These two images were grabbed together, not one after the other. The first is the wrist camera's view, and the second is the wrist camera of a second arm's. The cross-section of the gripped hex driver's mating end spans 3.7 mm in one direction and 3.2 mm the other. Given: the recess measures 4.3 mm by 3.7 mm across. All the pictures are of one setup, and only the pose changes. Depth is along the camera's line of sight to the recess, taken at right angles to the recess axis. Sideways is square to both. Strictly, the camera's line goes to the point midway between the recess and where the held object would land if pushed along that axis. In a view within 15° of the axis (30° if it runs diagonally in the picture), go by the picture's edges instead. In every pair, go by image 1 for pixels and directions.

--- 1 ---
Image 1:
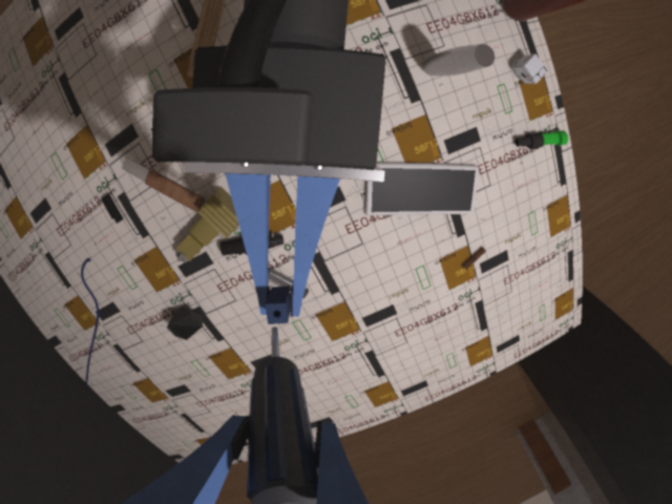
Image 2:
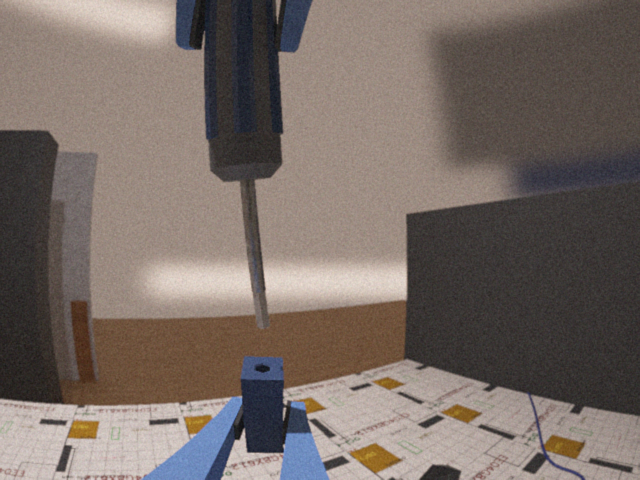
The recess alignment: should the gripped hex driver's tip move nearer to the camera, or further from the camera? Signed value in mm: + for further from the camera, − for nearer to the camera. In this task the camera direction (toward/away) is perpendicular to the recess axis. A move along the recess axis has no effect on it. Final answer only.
-3.5
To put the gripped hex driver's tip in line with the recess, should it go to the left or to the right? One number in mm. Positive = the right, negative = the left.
-1.0
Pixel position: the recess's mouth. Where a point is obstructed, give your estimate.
(276, 314)

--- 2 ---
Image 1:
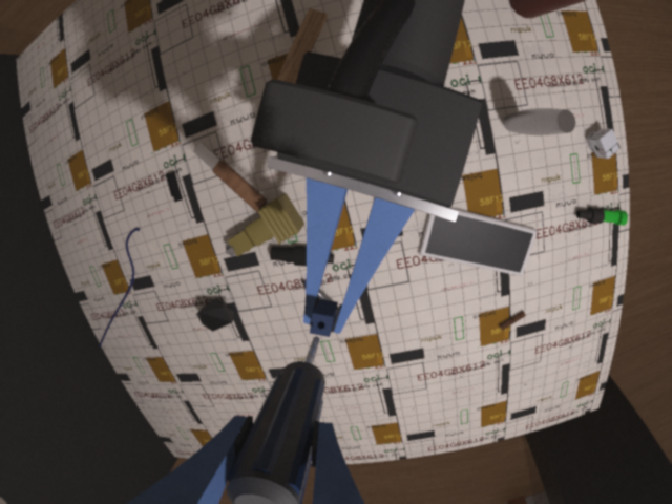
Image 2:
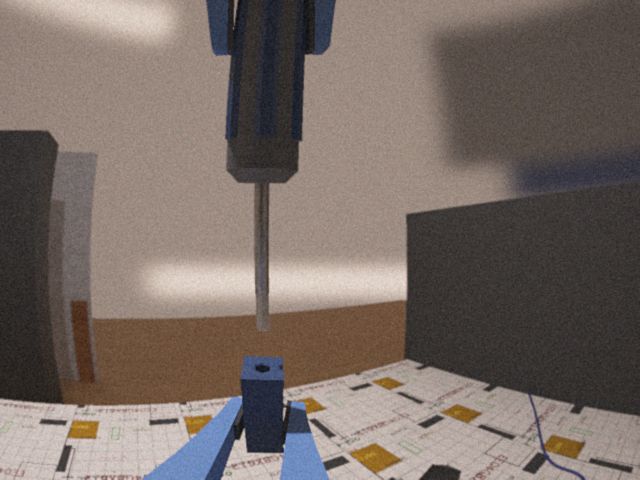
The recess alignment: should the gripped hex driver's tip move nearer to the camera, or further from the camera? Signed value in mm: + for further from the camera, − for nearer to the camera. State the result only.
-3.9
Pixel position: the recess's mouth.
(320, 325)
